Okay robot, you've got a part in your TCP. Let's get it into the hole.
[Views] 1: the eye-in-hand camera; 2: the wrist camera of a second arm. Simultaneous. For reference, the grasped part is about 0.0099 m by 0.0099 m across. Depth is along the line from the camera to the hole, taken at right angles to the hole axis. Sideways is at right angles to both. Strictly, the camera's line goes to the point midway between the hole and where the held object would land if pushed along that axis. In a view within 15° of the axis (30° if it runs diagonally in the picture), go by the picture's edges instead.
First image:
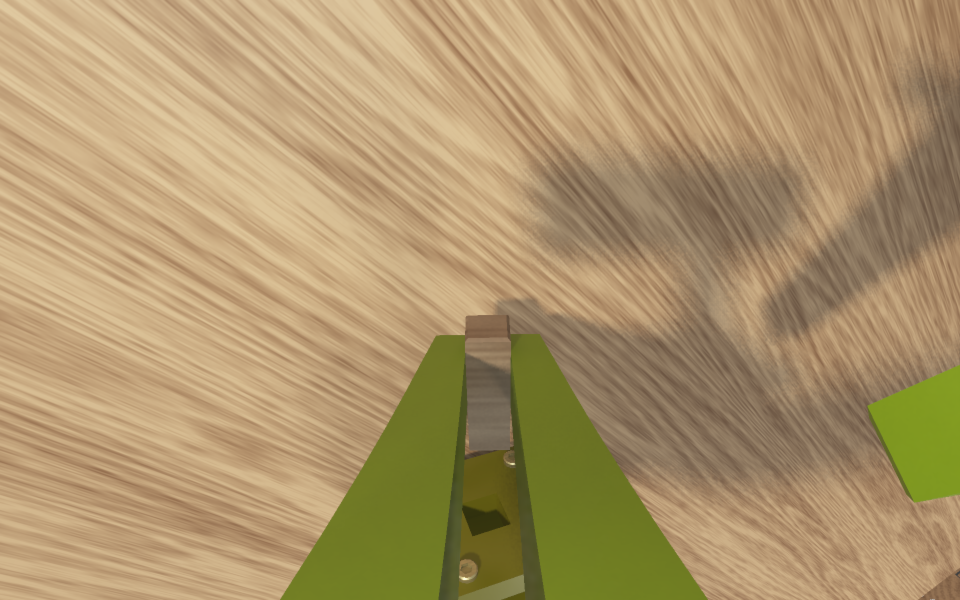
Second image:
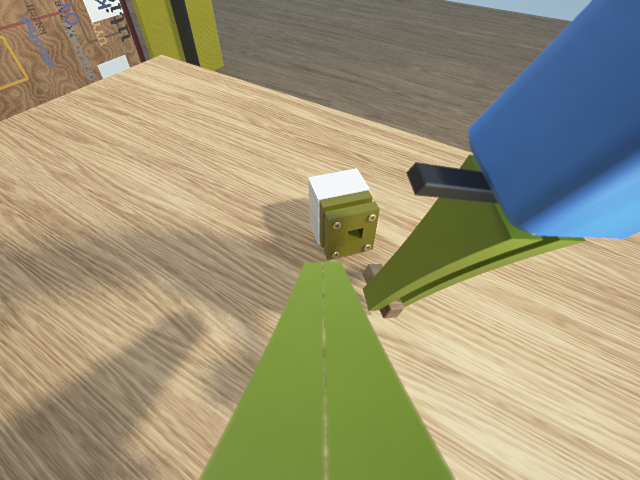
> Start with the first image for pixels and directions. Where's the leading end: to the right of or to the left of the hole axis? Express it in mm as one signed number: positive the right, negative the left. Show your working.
Leading end at [489, 437], hole at [484, 513]
Gap along the axis ≈ 31.8 mm
Pushed straight in, it lands at [490, 517]
Its miss has a component of 5.7 px to the right
Scale that way ≈ 3.54 px/mm
Offset = 5.7 / 3.54 = 1.6 mm
So: 1.6
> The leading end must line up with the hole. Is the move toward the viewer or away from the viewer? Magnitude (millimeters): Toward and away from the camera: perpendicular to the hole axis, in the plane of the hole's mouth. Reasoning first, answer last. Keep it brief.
The first image: leading end at [489, 437], hole at [484, 513]
The second image: leading end at [371, 268], hole at [355, 235]
Let g be the gap along the axis, d the offset away from the first image's camera, and s the offset to the right in the first image
s ≈ 1.6 mm
In the first image it looks 18.2 mm out along the axis: 0.6 g + 0.8 d - 0.01 s = 18.2
In the second image it looks -0.4 mm across the axis (right is positive): -0.66 d - 0.76 s = -0.4
Solving: g = 32.0 mm, d = -1.2 mm
So: 1.2 mm away
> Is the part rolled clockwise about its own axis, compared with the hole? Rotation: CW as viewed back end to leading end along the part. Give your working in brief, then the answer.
Across its leading end, its midline runs from [472, 437] to [506, 437]
Matched to the hole, that would run from [473, 441] to [505, 432]
So it's rolled about 19° clockwise
So: Yes
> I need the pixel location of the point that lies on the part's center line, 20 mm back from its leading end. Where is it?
[488, 376]
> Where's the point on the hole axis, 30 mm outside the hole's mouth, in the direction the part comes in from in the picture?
[483, 438]
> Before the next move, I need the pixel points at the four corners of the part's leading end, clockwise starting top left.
[472, 425], [505, 424], [507, 449], [472, 450]
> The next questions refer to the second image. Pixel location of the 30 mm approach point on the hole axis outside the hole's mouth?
[371, 267]
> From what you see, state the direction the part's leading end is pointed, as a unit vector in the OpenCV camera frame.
[-0.29, -0.71, 0.64]
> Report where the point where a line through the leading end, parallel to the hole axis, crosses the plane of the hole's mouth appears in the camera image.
[353, 233]
